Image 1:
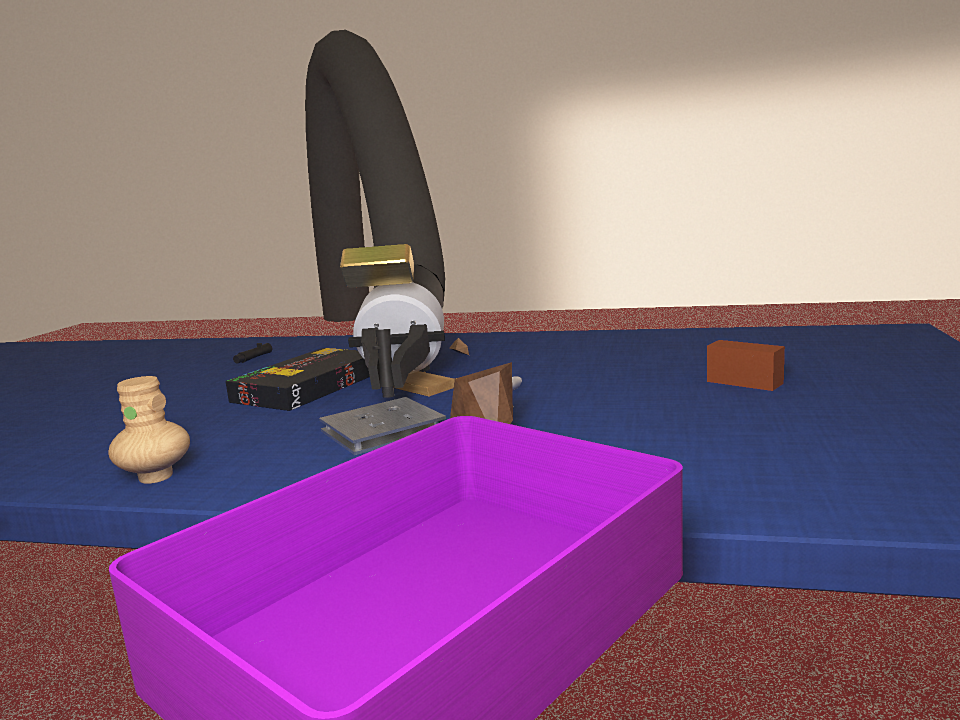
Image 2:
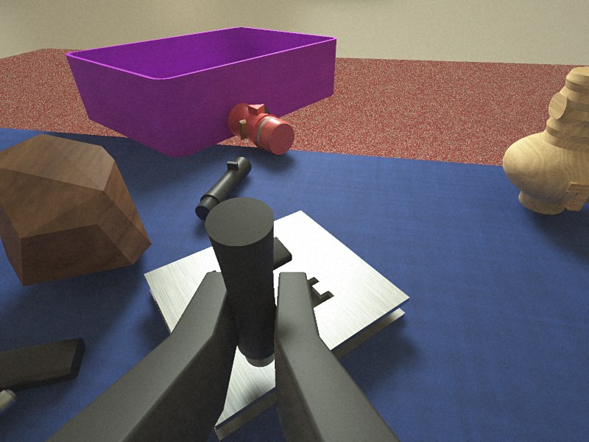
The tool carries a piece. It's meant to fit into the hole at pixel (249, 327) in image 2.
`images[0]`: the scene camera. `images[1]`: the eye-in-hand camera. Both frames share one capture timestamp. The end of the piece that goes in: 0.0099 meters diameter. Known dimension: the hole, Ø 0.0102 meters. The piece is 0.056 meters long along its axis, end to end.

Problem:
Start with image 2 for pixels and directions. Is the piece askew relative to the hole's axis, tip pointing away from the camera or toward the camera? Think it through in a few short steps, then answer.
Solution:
If it were straight, the piece would be seen about 33° from end-on
It's seen about 24° from end-on
Its tail end leans 33 - 24 = 9° toward the camera, so its tip points away from the camera
So: away

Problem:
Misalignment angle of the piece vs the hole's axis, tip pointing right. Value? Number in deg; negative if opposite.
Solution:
1

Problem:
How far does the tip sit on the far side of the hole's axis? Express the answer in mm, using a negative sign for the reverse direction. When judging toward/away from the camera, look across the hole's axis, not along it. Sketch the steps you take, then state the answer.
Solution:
Image 2: tip at [261, 351], hole at [249, 327]
Image 1: tip at [388, 396], hole at [393, 408]
Let g be the gap along the axis, d the offset away from image 2's camera, and s the offset to the right in image 2
s ≈ 2.8 mm
In image 2 it looks -7.5 mm out along the axis: 0.61 g + 0.8 d - 0.01 s = -7.5
In image 1 it looks 10.5 mm out along the axis: 0.95 g - 0.3 d = 10.5
Solving: g = 6.5 mm, d = -14.3 mm
So: -14.3
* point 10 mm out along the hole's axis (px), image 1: [392, 397]
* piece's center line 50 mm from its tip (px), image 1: [383, 337]
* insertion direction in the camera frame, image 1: [0.07, 0.97, 0.25]
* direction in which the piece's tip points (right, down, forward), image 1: [0.07, 0.99, 0.08]
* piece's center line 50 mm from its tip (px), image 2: [243, 242]
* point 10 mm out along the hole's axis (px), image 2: [246, 307]
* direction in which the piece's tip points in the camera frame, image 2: [0.00, 0.70, 0.71]
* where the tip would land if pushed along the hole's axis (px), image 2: [262, 363]
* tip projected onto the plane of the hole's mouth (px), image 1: [389, 404]

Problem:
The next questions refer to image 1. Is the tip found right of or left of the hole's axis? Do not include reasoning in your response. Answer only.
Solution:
left

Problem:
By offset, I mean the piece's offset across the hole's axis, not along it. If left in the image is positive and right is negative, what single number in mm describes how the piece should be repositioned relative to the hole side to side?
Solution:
-3.0 mm

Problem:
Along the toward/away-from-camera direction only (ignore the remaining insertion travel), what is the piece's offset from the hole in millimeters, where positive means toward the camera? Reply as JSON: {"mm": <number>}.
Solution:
{"mm": -14.3}

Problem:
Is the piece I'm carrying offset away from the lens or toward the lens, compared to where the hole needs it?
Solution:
It's offset away from the lens.
